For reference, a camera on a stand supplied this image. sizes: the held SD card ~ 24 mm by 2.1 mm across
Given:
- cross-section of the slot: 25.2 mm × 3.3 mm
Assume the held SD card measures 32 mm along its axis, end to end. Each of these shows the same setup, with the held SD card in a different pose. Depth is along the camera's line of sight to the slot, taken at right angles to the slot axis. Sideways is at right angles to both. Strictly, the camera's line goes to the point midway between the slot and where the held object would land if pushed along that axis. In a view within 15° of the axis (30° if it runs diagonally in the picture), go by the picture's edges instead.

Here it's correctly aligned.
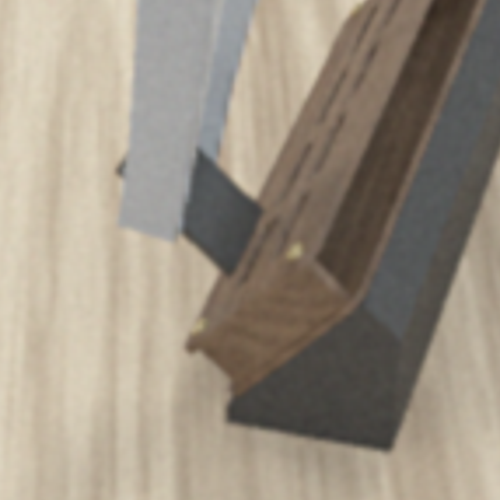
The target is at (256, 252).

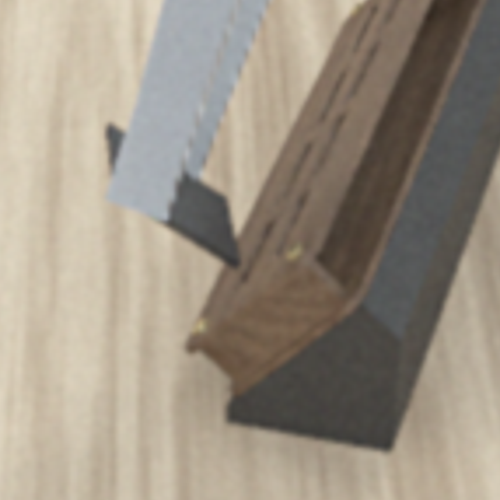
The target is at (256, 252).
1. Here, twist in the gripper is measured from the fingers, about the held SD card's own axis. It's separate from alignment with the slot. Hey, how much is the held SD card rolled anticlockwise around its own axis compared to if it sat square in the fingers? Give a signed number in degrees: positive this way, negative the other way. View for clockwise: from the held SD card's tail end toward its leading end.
-16

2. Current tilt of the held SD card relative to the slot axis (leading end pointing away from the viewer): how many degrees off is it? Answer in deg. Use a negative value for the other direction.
+15

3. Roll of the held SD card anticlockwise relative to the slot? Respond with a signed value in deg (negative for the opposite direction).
+14
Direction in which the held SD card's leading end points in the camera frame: [0.77, 0.41, 0.49]
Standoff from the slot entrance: 5.7 mm

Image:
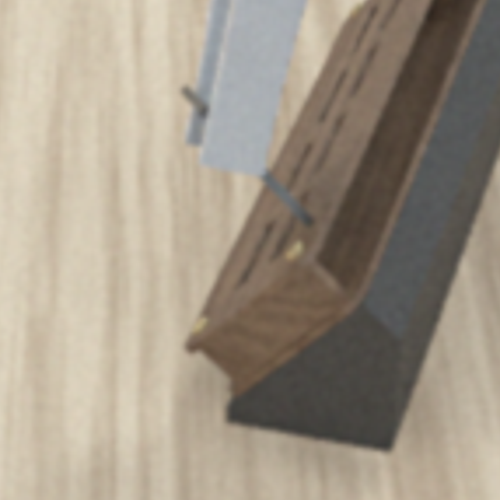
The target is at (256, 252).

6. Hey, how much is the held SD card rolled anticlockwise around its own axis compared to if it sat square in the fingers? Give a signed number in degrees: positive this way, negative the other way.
0

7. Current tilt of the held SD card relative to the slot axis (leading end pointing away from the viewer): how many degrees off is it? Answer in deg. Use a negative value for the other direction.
+6

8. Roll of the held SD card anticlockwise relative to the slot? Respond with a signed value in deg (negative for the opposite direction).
+32
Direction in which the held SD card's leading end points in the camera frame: [0.68, 0.63, 0.38]
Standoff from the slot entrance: 1.3 mm
